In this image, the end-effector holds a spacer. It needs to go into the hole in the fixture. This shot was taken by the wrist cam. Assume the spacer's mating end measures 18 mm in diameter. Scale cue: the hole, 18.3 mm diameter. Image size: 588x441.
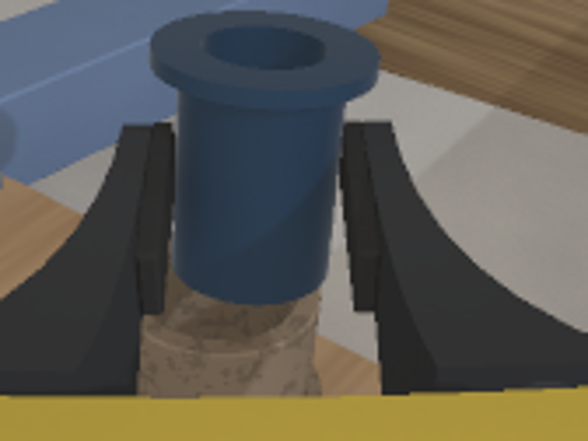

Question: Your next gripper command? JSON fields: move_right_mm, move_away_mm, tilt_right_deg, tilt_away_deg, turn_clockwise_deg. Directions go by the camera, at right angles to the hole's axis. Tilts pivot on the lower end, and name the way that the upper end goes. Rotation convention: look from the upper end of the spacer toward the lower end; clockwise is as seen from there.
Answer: {"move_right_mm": -3.7, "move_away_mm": 3.9, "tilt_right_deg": 1, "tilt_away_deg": -7, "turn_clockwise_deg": 0}
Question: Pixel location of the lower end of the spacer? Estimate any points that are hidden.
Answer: (249, 262)
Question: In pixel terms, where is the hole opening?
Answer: (217, 285)
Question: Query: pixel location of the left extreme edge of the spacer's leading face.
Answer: (171, 257)
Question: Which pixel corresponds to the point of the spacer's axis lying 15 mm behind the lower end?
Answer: (258, 144)
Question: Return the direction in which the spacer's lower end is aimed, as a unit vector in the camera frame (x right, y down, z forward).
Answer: [-0.06, 0.91, 0.42]
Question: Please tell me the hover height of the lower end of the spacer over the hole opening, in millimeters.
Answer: 7
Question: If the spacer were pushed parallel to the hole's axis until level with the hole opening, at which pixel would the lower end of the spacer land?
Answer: (246, 307)
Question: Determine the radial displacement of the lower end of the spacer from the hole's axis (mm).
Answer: 5
